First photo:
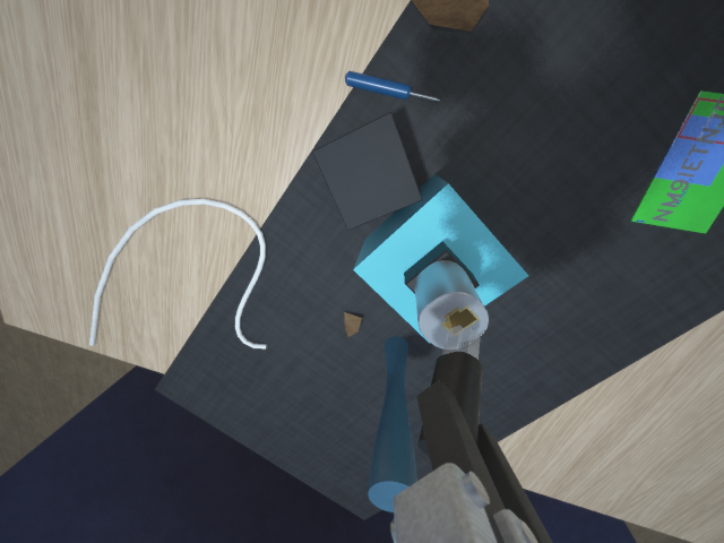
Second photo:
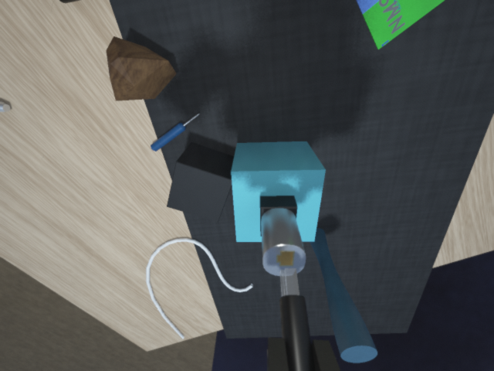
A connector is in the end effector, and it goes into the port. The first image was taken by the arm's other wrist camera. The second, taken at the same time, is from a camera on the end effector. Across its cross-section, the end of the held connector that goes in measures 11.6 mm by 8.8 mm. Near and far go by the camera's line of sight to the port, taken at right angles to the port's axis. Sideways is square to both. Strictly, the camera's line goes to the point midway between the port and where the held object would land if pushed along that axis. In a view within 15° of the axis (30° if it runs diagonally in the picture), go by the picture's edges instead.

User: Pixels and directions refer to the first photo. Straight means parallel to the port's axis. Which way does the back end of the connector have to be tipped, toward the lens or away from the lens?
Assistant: Toward the lens
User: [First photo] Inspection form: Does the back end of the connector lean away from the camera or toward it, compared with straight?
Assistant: The back end leans 8° away from the camera.
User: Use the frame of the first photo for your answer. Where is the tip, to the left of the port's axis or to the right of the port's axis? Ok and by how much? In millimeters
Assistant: Left, 0.7 mm
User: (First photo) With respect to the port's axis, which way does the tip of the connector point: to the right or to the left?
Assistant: Right
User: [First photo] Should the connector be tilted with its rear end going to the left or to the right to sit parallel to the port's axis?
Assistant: Right
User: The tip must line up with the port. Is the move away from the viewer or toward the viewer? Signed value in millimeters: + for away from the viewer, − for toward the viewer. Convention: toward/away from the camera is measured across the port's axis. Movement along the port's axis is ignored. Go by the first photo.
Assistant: -0.5
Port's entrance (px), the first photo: (460, 321)
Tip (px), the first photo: (463, 334)
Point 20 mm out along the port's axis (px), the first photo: (470, 350)
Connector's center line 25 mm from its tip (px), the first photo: (455, 386)
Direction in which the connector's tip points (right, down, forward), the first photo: [0.36, -0.58, 0.73]
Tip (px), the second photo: (289, 271)
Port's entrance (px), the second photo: (286, 258)
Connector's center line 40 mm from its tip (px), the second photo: (297, 354)
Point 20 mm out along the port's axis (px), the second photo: (291, 286)
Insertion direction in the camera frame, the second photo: [0.04, -0.49, 0.87]
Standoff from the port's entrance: 9.1 mm
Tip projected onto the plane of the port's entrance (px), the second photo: (287, 259)
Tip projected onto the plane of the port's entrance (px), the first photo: (459, 322)
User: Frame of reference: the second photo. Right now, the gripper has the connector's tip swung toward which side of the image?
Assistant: Right
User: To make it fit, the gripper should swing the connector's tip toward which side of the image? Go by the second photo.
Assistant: Left
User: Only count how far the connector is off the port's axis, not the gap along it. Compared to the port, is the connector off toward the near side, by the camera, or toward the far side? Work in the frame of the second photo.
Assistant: Toward the far side, 0.8 mm.
